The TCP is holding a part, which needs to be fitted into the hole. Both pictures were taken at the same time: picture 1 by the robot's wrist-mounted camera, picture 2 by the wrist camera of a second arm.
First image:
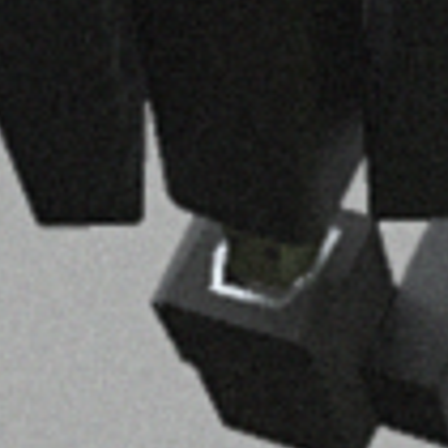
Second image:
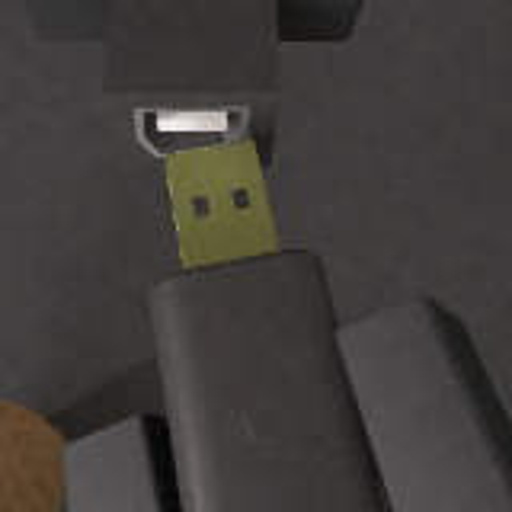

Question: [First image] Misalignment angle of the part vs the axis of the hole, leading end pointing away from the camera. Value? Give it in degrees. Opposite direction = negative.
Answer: 6
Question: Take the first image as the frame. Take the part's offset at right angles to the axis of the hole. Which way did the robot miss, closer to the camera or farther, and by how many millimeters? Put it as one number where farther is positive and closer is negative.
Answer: -1.7 mm
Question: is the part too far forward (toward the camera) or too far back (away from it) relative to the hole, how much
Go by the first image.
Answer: too far forward, 1.7 mm
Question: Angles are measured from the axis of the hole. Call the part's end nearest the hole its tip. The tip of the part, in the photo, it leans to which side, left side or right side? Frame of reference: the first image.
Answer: left
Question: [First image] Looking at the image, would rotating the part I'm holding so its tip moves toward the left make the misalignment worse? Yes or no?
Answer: Yes
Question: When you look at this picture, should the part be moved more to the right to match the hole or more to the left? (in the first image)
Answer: left
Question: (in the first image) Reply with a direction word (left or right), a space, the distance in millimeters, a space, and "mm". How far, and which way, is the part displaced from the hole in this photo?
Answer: right 0.7 mm
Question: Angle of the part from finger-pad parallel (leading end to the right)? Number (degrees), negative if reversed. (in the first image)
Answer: 3
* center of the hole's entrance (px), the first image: (268, 258)
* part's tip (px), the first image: (273, 251)
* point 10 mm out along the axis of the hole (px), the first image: (243, 192)
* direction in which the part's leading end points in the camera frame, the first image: [0.04, 0.61, 0.79]
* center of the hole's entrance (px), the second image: (192, 132)
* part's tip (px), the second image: (209, 164)
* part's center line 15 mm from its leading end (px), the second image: (241, 322)
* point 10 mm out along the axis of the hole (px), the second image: (191, 235)
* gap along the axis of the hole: 2.9 mm
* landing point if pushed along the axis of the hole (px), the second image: (209, 136)
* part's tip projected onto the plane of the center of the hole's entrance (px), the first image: (280, 269)
